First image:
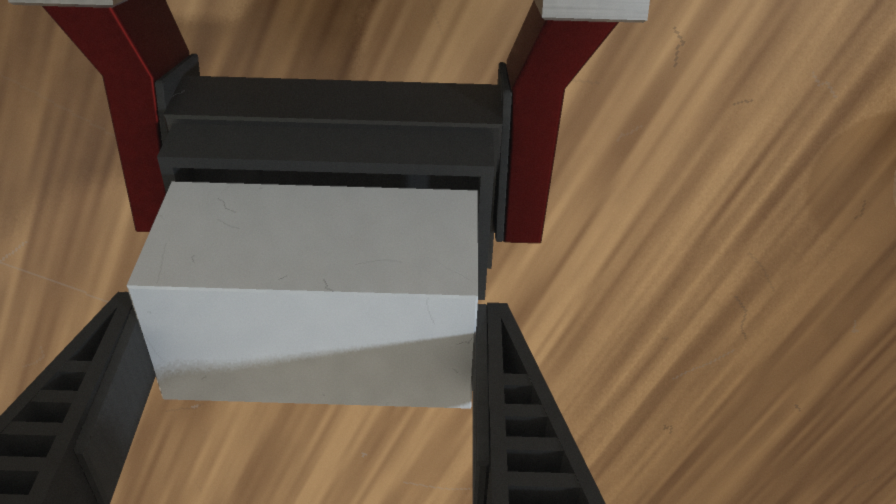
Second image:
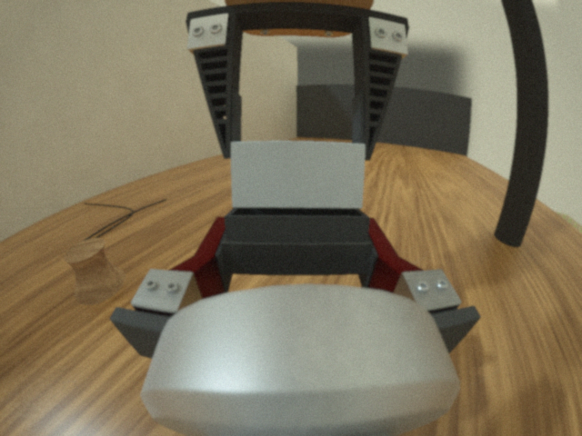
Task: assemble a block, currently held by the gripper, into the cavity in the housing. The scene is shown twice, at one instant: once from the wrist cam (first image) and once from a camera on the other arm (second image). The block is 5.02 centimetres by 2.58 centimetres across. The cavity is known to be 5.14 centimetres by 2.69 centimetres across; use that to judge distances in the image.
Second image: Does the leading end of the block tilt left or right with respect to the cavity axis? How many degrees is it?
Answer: 0°

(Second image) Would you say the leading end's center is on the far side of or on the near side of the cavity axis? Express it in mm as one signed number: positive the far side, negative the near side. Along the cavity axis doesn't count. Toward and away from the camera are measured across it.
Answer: 0.0

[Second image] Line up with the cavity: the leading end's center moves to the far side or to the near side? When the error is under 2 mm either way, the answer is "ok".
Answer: ok

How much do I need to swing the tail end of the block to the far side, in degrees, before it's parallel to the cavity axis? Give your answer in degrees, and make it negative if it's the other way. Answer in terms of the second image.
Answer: 0
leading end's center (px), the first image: [330, 243]
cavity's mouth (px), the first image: [332, 233]
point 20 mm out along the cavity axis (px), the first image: [316, 315]
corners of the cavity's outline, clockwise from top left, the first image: [172, 167], [480, 176], [474, 291], [200, 283]
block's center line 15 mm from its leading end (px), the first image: [318, 305]
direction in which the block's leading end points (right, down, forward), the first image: [0.02, -0.66, 0.75]
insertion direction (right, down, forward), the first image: [0.02, -0.66, 0.75]
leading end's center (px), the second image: [296, 201]
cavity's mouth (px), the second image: [296, 207]
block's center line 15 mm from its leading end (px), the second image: [297, 166]
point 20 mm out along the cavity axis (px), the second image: [297, 161]
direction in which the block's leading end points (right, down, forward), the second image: [-0.01, 0.97, 0.26]
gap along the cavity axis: 2.7 mm
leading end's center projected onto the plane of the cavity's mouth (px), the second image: [296, 207]
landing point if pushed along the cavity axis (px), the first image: [332, 233]

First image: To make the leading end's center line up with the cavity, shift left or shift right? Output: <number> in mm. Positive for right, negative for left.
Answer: 0.0

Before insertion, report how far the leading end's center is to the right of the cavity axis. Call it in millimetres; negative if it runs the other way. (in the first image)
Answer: 0.0
